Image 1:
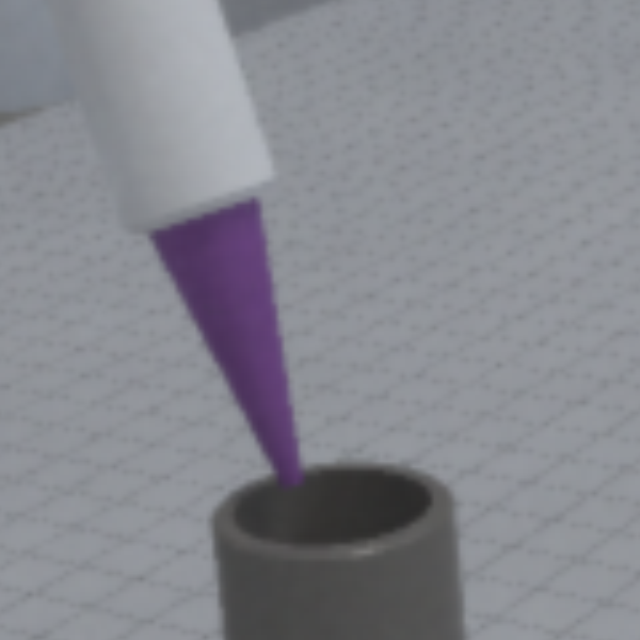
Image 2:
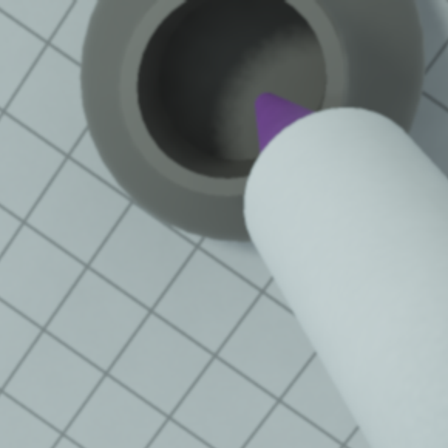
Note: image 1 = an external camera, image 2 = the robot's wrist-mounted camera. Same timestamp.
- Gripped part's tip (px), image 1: [292, 484]
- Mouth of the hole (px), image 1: [332, 506]
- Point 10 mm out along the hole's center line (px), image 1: [322, 399]
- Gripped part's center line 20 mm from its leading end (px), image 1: [221, 269]
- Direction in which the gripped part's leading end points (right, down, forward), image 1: [0.32, 0.95, 0.01]
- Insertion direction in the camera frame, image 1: [0.09, 0.96, 0.27]
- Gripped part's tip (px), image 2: [266, 103]
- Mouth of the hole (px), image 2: [230, 84]
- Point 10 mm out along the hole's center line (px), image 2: [224, 87]
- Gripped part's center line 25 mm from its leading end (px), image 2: [330, 191]
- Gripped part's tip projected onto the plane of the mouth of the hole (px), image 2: [266, 102]
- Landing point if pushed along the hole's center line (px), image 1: [294, 501]
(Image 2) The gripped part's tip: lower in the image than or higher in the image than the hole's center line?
Lower
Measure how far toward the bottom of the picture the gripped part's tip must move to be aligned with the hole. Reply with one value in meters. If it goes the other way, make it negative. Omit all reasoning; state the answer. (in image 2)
-0.0017
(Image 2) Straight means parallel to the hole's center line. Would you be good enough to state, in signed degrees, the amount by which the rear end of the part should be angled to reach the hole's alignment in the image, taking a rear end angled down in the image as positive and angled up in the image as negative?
-13.7°
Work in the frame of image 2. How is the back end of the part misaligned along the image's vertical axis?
Tilted down
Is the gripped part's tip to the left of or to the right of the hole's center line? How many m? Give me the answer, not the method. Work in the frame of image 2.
0.0034 m right
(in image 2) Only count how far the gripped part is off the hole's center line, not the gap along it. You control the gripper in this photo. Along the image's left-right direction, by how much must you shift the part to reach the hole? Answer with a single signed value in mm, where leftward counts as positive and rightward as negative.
+3.4 mm
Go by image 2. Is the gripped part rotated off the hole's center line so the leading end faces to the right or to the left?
Left
